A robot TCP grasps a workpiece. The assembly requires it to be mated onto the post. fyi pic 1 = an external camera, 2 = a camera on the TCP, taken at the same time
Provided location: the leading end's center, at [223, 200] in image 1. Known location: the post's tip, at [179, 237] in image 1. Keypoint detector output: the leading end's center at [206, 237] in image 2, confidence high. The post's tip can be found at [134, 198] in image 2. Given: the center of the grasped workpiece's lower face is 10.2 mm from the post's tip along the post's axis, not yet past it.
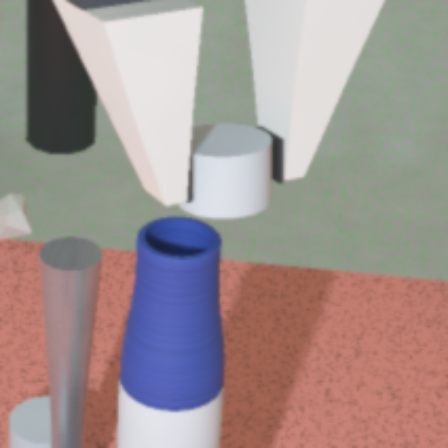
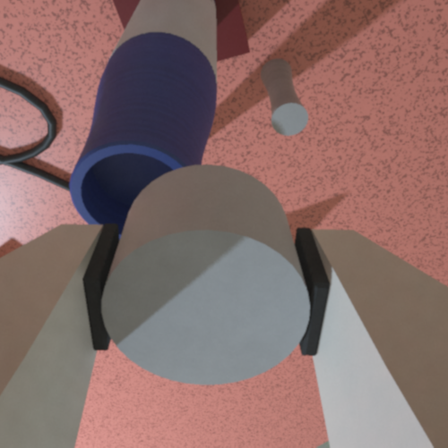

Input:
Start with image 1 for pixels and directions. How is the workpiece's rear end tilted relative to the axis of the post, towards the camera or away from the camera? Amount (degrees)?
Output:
away, 7°
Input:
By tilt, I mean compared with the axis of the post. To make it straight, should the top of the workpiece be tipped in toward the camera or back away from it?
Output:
It should be tipped 7 degrees in toward the camera.
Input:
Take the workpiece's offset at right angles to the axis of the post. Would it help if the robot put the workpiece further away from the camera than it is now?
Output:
No
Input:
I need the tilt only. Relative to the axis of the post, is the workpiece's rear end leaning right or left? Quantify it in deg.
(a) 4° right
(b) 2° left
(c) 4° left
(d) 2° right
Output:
c
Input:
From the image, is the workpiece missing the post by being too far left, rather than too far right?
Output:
No
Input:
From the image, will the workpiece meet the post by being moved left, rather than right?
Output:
Yes
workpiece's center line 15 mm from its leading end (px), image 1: [223, 153]
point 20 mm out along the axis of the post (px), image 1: [182, 179]
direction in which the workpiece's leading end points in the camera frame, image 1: [0.02, 0.96, 0.29]
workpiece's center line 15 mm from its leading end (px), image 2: [205, 294]
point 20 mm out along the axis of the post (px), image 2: [116, 274]
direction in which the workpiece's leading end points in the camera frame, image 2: [0.02, -0.48, 0.88]
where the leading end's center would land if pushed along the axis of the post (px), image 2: [207, 201]
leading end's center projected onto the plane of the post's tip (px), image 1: [222, 228]
